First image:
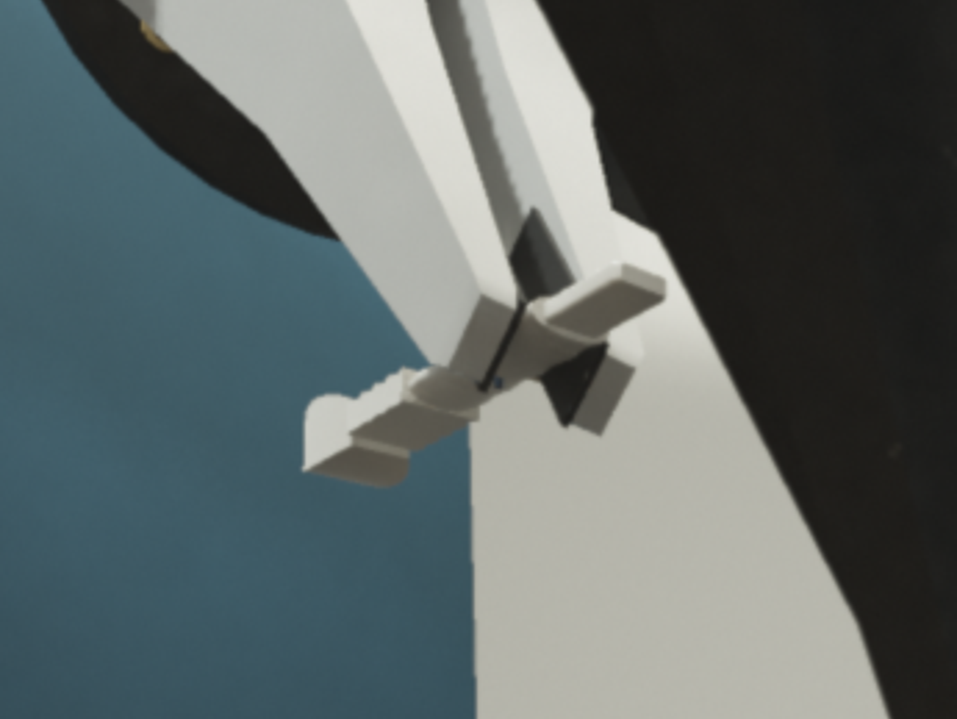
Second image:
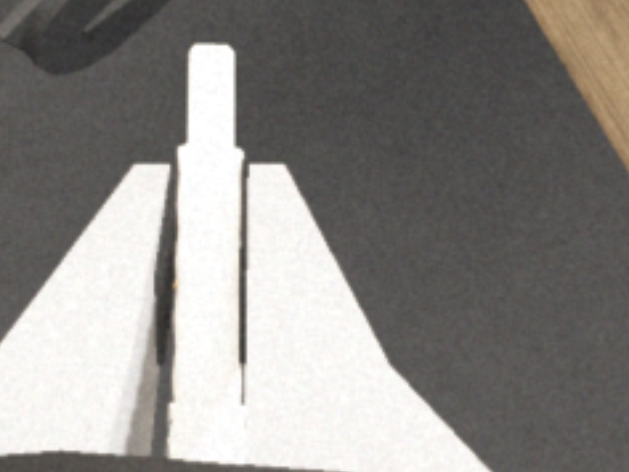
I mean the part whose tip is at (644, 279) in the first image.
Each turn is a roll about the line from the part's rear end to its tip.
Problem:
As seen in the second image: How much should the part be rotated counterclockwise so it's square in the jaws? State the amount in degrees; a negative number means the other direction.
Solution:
8
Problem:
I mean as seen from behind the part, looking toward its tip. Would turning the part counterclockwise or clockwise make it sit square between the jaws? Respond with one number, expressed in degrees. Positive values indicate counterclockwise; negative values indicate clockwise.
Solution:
8
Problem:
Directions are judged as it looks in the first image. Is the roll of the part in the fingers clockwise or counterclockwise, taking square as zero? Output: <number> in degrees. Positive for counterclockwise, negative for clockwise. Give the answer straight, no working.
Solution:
8
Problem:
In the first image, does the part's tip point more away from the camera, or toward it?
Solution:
Toward
